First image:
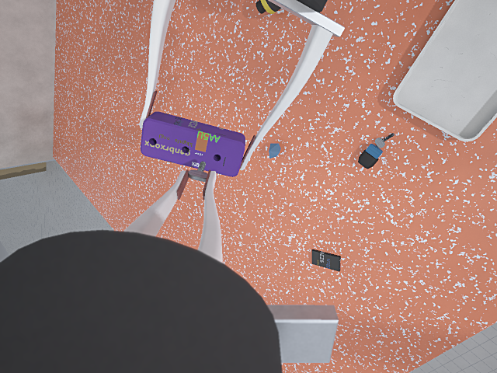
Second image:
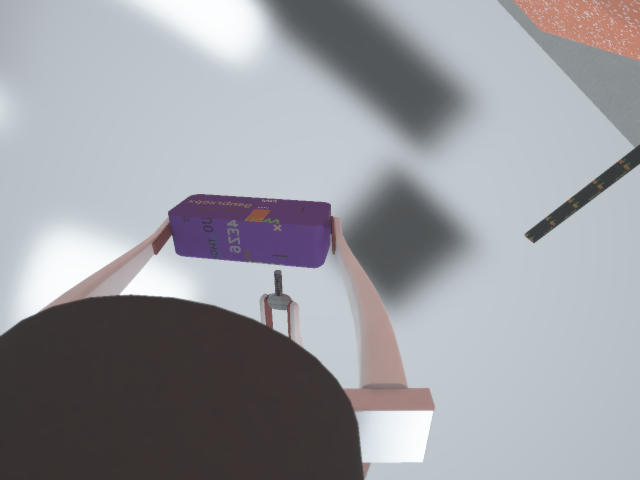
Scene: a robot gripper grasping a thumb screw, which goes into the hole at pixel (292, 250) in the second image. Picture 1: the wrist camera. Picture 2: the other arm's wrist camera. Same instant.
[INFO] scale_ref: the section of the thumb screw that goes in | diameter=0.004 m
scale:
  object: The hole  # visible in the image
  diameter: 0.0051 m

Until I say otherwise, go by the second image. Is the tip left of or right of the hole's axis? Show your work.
Tip at (277, 271), hole at (292, 250)
Gap along the axis ≈ 13.3 mm
Pushed straight in, it lands at (276, 248)
Its miss has a component of 15.6 px left
Scale that way ≈ 2.06 px/mm
Offset = 15.6 / 2.06 = 7.6 mm
Final answer: left

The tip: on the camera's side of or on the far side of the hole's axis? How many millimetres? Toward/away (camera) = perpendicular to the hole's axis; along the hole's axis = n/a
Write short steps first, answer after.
The second image: tip at (277, 271), hole at (292, 250)
The first image: tip at (202, 163), hole at (217, 158)
Let g be the gap along the axis, d the offset away from the second image's camera, and s the offset to the right in the second image
s ≈ -7.6 mm
In the second image it looks 10.3 mm out along the axis: 0.88 g - 0.47 d - 0.01 s = 10.3
In the first image it looks 6.3 mm out along the axis: 0.38 g + 0.89 d + 0.23 s = 6.3
Solving: g = 13.4 mm, d = 3.3 mm
Final answer: far side, 3.3 mm

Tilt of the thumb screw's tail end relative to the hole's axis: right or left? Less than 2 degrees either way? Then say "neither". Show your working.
Tip at (277, 271)
20 mm back along its center line: (279, 303)
If it were straight, that would be at (279, 303)
The difference has a component of 0.0 px left
At about 1.89 px/mm, that's 0.0 / 1.89 = 0.0 mm
Its tail end leans asin(0.0 / 20) = 0° that way
Final answer: neither
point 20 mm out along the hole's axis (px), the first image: (214, 169)
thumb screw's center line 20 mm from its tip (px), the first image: (198, 176)
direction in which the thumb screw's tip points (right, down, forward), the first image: [0.00, -0.47, 0.88]
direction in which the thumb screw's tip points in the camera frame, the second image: [0.00, -0.89, -0.46]
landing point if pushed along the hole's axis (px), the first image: (205, 156)

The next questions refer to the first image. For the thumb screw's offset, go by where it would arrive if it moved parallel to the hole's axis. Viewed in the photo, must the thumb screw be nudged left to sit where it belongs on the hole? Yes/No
No
